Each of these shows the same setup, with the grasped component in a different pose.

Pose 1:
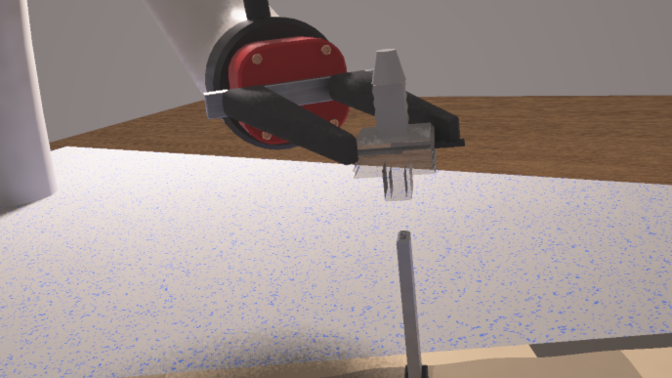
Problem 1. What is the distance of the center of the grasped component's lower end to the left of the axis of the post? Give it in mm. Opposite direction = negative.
0.0
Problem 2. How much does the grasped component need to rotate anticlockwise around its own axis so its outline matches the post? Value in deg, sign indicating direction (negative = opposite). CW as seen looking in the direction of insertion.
0.0

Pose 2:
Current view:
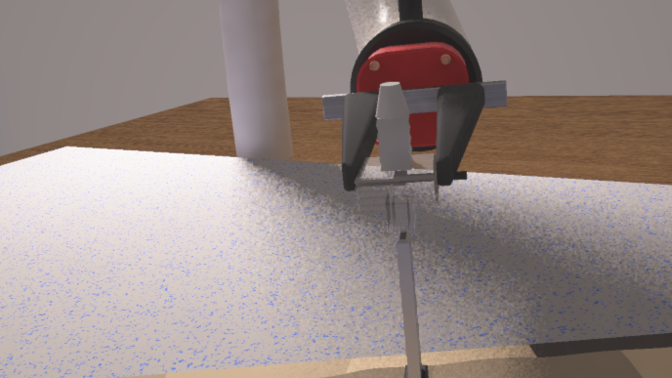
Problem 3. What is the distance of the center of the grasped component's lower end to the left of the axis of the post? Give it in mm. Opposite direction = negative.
0.0
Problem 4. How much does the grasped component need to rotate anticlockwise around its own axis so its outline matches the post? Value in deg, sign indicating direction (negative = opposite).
0.0

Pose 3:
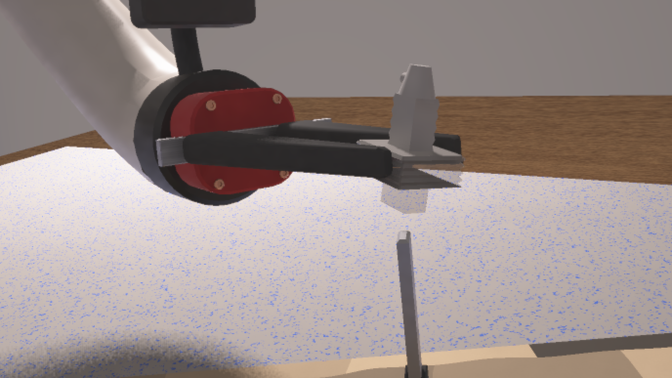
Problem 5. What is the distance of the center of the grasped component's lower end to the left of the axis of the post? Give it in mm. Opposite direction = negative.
-0.5
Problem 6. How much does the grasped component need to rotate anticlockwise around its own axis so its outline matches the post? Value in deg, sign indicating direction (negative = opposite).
-38.7

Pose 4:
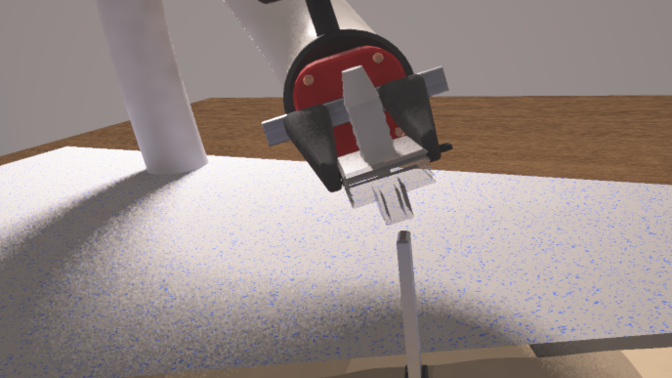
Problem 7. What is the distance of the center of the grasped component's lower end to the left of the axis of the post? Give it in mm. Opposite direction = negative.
1.4
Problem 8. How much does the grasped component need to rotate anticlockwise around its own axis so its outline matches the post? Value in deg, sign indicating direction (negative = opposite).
-14.4

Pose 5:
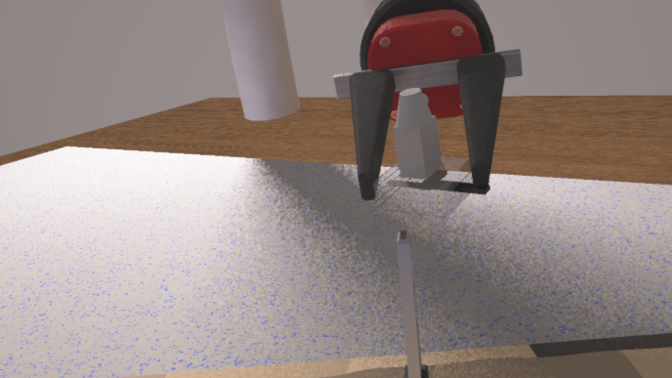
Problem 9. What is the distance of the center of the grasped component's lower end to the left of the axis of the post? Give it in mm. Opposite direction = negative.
-8.4
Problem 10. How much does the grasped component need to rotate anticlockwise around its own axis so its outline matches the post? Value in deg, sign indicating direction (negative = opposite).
25.7

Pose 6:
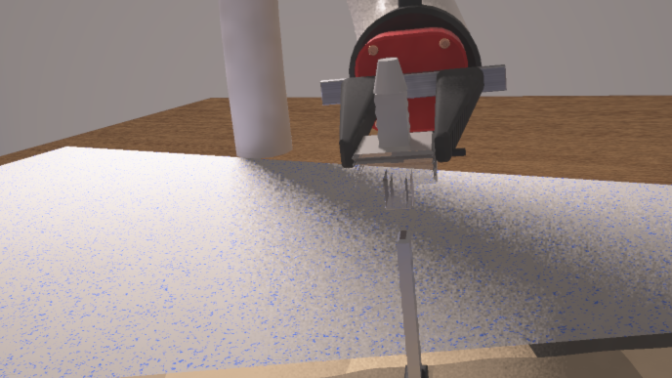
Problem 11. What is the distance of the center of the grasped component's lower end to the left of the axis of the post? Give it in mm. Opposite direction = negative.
0.0
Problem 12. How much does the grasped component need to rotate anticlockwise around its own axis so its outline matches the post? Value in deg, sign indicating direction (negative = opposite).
0.0

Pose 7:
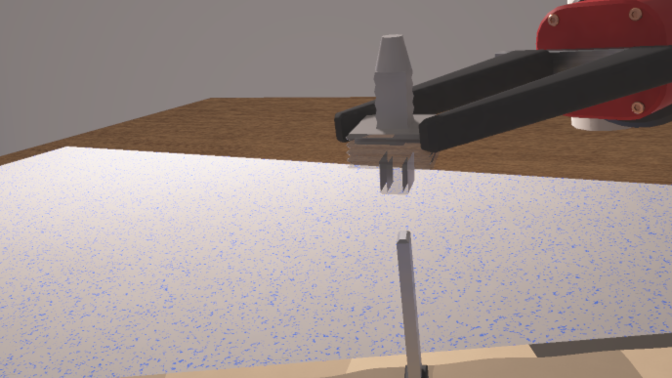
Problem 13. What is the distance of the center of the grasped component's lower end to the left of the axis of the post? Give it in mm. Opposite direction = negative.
0.3
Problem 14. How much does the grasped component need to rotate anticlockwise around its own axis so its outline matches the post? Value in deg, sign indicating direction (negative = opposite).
6.4

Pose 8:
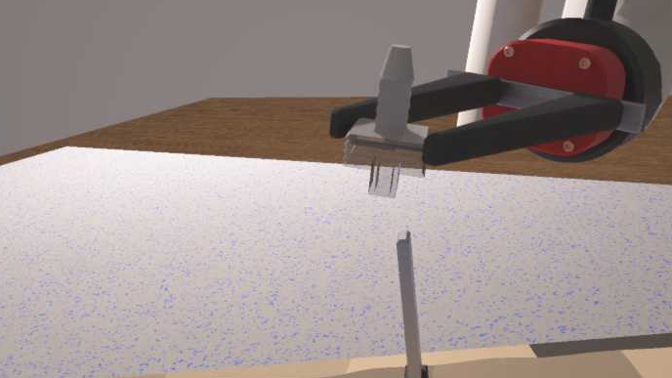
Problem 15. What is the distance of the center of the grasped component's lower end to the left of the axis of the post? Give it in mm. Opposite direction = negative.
5.0
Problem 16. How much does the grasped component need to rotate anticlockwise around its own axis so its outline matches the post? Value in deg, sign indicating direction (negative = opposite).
0.9
